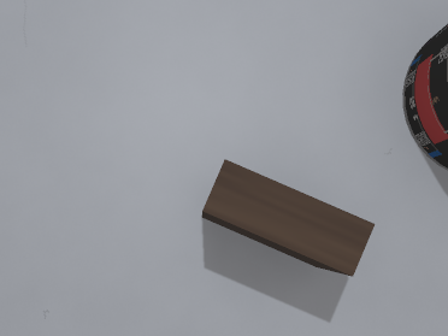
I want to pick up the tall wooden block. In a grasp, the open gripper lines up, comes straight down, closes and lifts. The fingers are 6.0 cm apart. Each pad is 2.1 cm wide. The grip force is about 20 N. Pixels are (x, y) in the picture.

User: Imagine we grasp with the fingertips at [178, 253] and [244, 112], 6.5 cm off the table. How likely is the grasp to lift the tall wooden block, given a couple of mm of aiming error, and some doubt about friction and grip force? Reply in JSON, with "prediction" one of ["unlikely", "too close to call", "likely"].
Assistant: {"prediction": "likely"}
